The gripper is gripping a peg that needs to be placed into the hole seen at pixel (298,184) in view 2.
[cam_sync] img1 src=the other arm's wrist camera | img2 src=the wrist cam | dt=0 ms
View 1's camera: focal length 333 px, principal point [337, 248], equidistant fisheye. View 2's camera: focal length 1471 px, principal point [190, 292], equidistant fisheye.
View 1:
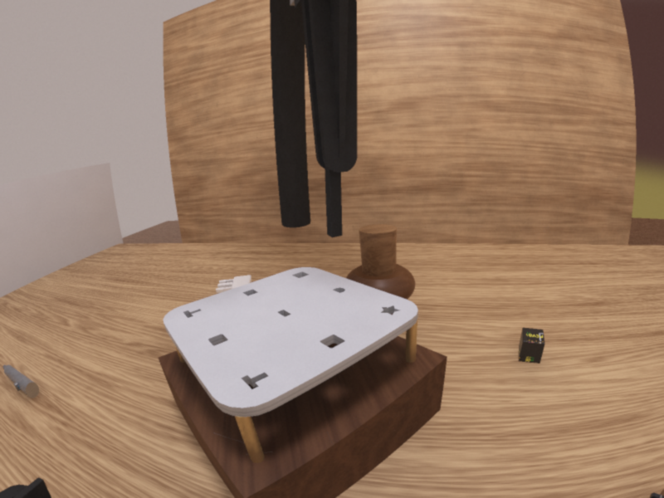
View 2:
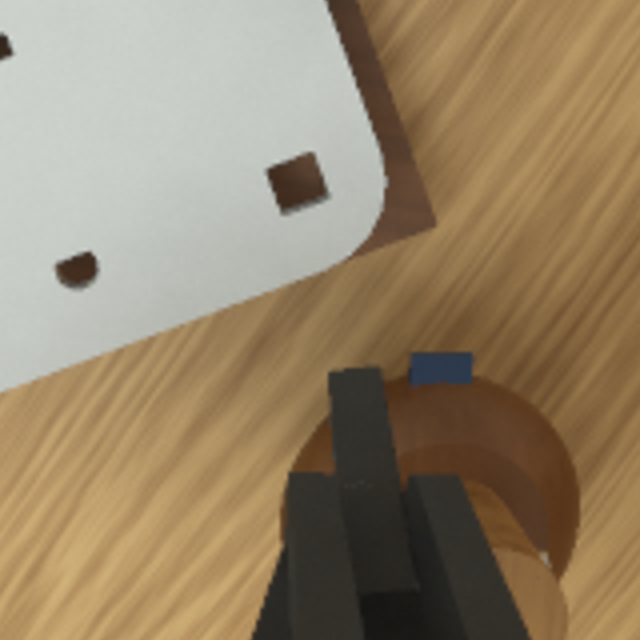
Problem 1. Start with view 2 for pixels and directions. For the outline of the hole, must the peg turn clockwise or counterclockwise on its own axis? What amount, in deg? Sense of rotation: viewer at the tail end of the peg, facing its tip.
14° counterclockwise
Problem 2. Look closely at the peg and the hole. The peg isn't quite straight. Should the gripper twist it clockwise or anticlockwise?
anticlockwise
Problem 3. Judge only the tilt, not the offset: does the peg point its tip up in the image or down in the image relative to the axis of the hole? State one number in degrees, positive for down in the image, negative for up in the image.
-1
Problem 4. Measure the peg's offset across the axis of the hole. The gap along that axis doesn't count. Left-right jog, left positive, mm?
6.5 mm
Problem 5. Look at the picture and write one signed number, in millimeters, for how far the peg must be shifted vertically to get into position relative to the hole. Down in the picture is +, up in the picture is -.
-24.7 mm
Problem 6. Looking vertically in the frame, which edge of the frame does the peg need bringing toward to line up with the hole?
The top edge
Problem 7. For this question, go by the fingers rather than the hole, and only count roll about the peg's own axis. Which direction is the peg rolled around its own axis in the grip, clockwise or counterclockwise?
Counterclockwise
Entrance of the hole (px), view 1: [300, 274]
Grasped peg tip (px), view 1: [334, 234]
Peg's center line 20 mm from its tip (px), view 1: [333, 202]
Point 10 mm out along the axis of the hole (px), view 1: [298, 258]
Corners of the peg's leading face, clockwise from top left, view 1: [326, 234], [337, 232], [342, 235], [332, 237]
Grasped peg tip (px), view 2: [356, 393]
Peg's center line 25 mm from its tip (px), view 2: [364, 463]
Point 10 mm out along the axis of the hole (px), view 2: [305, 197]
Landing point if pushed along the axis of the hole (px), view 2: [339, 353]
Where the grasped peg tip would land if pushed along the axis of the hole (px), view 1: [336, 263]
